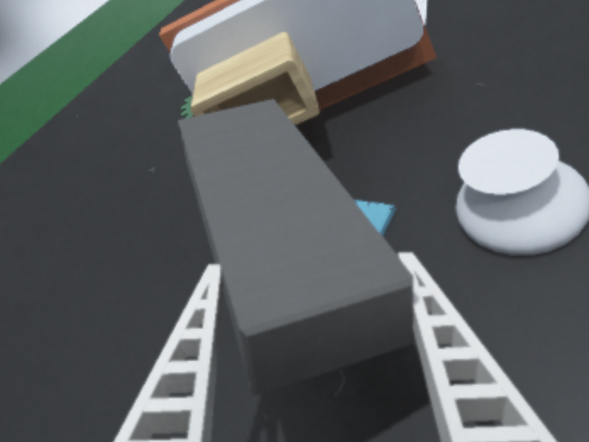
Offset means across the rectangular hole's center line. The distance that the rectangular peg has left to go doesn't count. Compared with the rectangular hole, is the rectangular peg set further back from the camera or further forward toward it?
Further back
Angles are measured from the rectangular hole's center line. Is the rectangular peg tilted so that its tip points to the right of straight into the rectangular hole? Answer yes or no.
no
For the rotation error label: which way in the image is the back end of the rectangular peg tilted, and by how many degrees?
Right, 13.1°
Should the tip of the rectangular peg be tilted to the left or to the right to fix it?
The tip should be tilted to the right.
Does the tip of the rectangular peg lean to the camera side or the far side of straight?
It leans to the far side, by 7.1°.
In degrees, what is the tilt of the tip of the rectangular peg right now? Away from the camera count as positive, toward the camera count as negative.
+7.1°
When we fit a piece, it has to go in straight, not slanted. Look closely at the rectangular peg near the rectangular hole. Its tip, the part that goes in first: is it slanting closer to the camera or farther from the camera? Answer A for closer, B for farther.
B
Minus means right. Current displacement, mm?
11 mm
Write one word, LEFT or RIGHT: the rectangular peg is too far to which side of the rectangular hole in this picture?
LEFT
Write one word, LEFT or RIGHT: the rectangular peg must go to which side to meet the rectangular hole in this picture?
RIGHT
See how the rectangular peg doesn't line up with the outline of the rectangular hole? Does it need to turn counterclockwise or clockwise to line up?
counterclockwise
